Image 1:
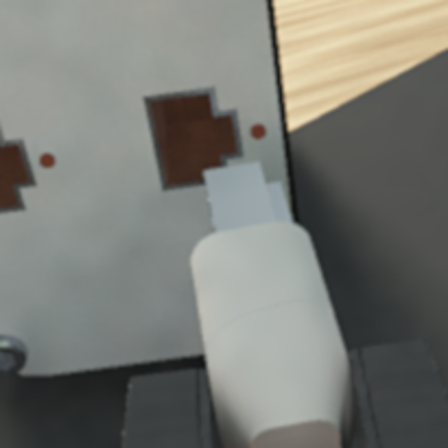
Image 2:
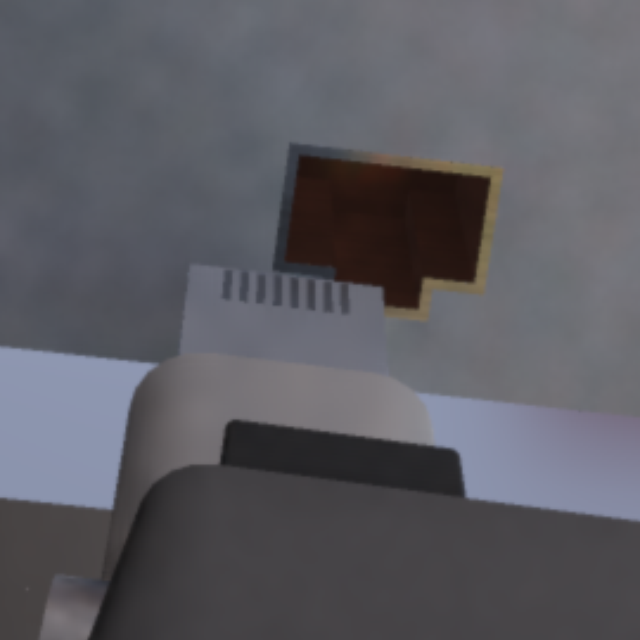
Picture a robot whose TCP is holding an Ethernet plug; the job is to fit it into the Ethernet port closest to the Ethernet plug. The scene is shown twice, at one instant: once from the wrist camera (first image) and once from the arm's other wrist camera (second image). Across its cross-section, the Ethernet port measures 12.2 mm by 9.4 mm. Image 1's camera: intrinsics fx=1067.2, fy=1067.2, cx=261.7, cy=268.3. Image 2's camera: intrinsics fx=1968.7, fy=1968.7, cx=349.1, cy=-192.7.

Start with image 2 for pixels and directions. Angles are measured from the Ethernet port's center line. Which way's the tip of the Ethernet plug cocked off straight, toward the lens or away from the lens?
Toward
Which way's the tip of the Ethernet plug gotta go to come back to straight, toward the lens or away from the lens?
Away
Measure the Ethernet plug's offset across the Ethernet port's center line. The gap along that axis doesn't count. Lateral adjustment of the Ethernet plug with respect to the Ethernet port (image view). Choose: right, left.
Right
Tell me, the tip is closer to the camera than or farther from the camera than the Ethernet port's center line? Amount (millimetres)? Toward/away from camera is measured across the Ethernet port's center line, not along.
farther, 4 mm
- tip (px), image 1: [237, 205]
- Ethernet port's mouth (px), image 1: [187, 140]
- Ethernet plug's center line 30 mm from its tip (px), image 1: [276, 375]
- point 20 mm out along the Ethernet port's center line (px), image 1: [191, 238]
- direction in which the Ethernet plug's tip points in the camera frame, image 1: [-0.15, -0.61, 0.78]
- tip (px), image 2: [279, 322]
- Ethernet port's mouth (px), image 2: [387, 219]
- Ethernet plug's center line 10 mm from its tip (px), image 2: [276, 413]
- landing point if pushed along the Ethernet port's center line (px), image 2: [279, 280]
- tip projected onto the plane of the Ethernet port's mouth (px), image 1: [234, 177]
